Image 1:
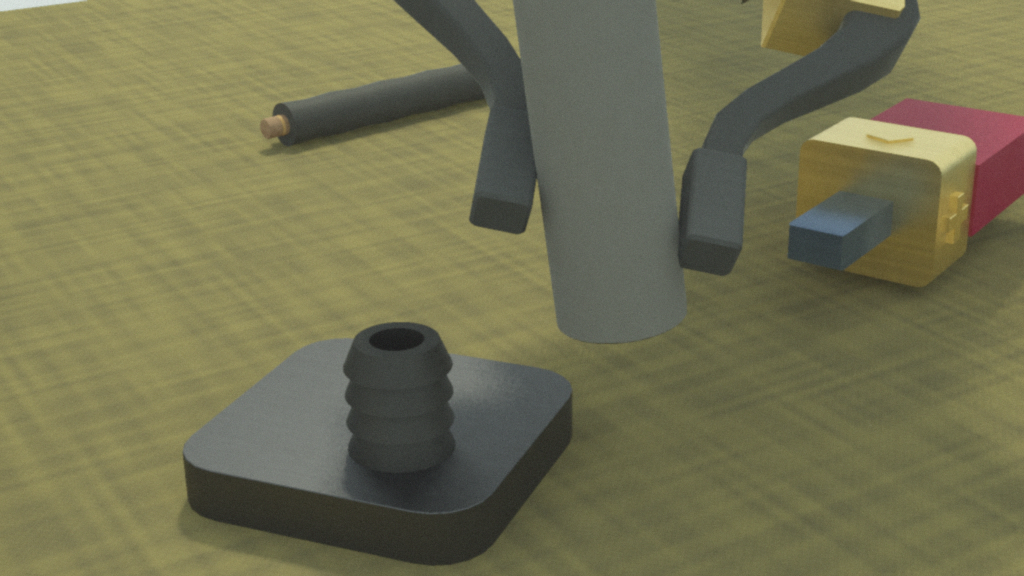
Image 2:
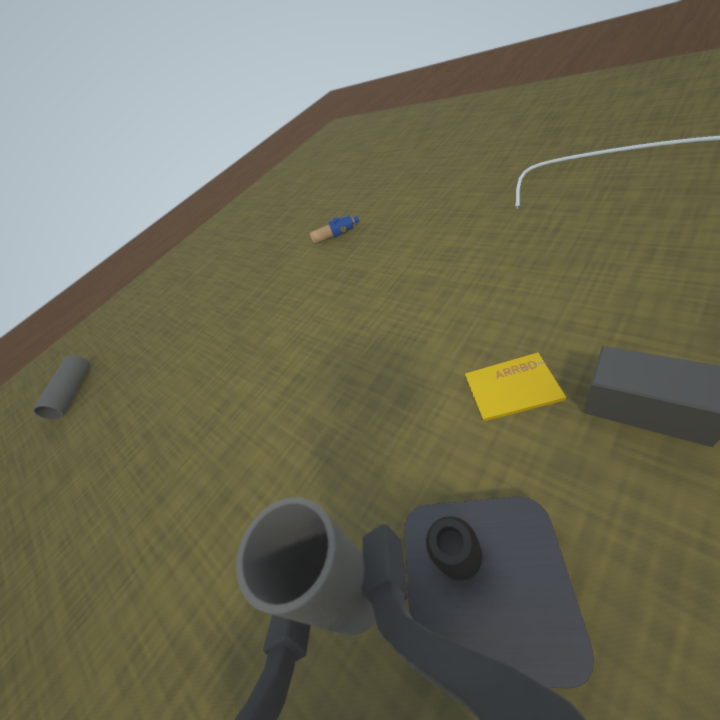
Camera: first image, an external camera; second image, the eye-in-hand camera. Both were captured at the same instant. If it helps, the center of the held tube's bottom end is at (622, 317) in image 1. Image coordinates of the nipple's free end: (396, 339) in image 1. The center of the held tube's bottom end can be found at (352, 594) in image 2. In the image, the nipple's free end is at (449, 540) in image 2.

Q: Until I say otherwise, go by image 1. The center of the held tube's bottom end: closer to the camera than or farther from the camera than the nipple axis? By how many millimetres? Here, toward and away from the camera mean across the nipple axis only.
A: 1 mm farther
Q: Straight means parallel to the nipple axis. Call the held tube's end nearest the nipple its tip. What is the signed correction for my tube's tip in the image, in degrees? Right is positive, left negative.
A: -7°
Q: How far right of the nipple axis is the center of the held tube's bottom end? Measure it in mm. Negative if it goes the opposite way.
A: +30
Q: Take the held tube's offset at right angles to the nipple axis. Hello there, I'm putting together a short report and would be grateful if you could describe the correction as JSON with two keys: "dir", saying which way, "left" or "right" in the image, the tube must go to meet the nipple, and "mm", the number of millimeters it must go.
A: {"dir": "left", "mm": 30}
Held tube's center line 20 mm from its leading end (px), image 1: (605, 176)
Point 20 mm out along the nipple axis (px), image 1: (389, 198)
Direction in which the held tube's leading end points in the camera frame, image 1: [0.14, 0.92, 0.37]
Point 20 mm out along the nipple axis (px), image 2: (437, 521)
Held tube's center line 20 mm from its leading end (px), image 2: (332, 581)
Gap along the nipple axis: 2 mm
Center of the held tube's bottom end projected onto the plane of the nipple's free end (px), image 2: (355, 595)
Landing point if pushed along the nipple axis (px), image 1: (621, 333)
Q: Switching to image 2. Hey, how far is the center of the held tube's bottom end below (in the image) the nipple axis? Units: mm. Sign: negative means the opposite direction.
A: +12
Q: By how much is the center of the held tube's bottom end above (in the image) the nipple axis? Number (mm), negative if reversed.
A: -12
